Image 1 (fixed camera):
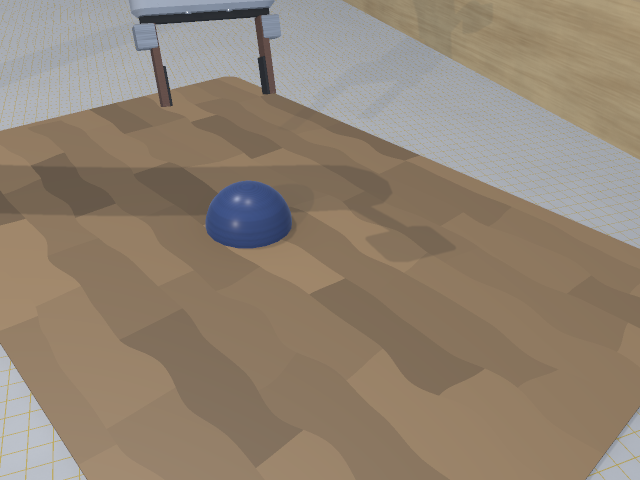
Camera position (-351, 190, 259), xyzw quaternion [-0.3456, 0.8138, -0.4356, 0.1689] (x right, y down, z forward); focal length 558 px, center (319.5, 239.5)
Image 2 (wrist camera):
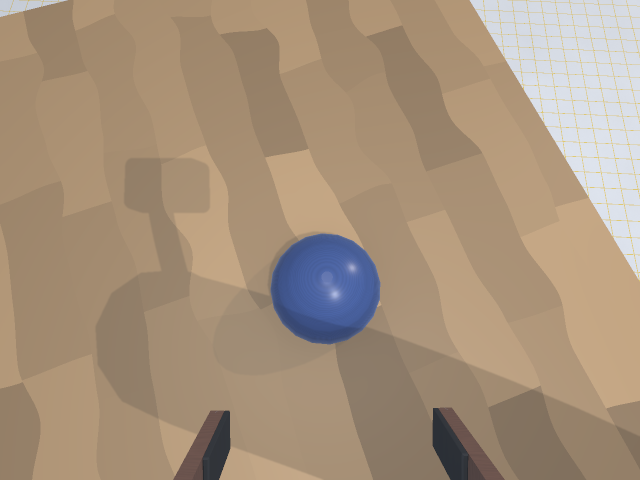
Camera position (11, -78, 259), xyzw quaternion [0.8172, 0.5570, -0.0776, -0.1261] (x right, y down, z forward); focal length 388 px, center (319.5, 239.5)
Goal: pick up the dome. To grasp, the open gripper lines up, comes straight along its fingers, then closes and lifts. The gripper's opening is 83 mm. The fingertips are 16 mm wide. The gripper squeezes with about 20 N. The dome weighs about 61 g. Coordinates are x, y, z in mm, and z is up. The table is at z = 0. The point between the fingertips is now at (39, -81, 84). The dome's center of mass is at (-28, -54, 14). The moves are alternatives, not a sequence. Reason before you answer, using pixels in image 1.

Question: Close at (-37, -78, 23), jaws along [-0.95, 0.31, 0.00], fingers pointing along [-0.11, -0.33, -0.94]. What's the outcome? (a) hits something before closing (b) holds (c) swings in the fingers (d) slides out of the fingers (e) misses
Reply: Open fingertips: (257, 174) and (296, 218)
Their height above the table: 23 mm
Way in: clear.
The fingers overlap it by 16 mm from their tips.
They meet a corner or a slope.
That's too steep for friction to hold.
Answer: d

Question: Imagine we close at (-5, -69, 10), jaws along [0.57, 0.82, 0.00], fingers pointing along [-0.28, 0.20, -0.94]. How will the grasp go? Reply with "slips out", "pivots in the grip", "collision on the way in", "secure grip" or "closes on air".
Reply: Open fingertips: (197, 200) and (291, 194)
Their height above the table: 10 mm
Way in: clear.
The fingers overlap it by 14 mm from their tips.
They meet a corner or a slope.
That's too steep for friction to hold.
Answer: slips out

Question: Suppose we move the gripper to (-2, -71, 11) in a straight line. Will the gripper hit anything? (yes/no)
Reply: Path of the gripper's tip: (219, 100) to (244, 194)
Height above the table: 84 mm to 11 mm
Nothing is in the way.
Answer: no

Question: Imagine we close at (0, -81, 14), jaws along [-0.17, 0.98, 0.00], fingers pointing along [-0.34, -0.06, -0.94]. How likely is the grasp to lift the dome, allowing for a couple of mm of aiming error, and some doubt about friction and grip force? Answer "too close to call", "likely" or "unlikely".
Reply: Open fingertips: (219, 205) and (280, 170)
Their height above the table: 14 mm
Way in: a finger hits the dome at (220, 192).
Answer: unlikely

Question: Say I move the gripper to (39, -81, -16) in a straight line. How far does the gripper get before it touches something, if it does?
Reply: Path of the gripper's tip: (219, 100) to (227, 200)
Height above the table: 84 mm to -16 mm
After 82 mm, a finger hits the table at (266, 174).
Answer: About 82 mm
